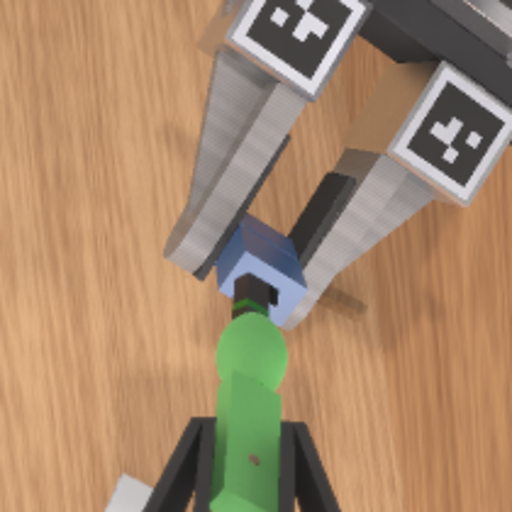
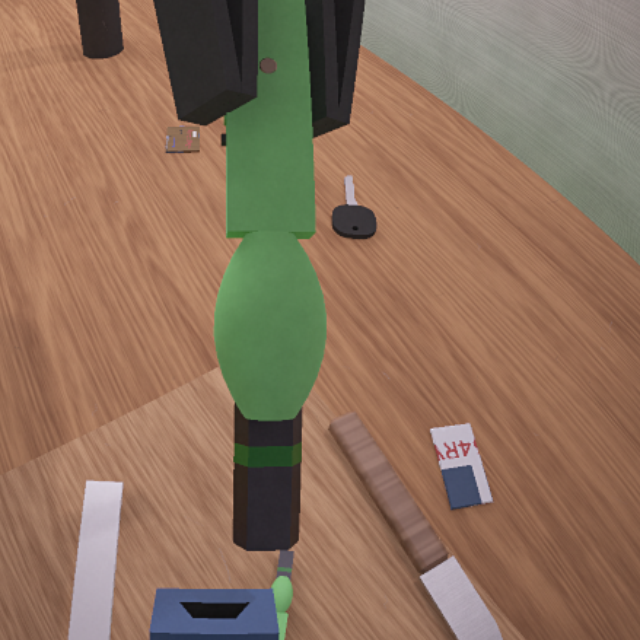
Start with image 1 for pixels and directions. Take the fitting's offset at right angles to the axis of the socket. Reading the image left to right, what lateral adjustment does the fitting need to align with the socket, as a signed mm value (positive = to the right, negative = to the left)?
+1 mm
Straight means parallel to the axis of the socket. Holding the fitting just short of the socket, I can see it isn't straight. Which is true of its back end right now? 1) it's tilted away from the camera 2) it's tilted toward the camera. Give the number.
1
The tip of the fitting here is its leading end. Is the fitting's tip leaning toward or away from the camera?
It's leaning toward the camera.
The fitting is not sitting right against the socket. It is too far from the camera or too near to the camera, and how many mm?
Too near to the camera, by 5 mm.
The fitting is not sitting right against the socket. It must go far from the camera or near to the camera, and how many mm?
Far from the camera, by 5 mm.
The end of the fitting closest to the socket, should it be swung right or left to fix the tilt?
It should be swung left.
